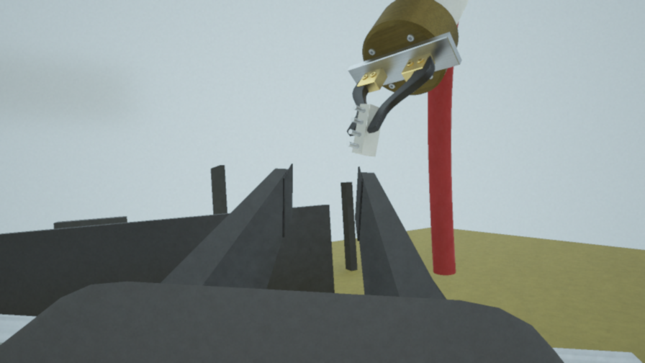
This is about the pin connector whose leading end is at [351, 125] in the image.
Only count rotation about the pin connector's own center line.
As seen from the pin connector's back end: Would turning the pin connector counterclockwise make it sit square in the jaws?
No

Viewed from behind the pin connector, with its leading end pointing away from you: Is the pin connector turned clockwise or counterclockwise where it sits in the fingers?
Counterclockwise

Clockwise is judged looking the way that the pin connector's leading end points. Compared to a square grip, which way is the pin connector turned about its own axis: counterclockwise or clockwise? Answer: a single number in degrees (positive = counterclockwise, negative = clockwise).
10

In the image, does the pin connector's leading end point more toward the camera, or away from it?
Toward

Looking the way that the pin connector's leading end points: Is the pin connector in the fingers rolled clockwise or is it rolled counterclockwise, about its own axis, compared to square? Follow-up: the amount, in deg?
Counterclockwise, 10 degrees
